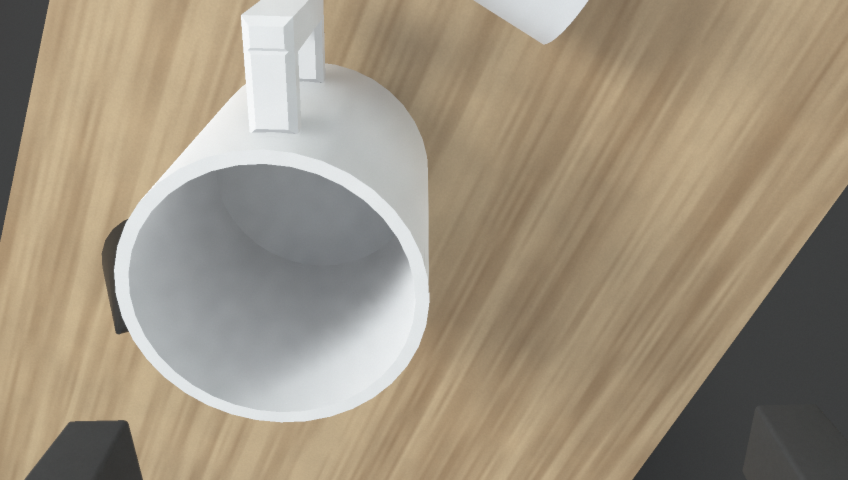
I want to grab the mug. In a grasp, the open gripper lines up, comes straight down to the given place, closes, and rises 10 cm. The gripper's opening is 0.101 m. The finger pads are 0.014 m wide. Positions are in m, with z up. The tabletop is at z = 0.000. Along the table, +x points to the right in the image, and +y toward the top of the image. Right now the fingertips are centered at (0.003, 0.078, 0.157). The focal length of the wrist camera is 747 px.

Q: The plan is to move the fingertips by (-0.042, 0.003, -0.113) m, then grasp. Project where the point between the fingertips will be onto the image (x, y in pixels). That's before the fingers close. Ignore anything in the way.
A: (293, 179)

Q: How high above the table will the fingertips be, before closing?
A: 0.044 m

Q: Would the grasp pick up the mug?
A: Yes
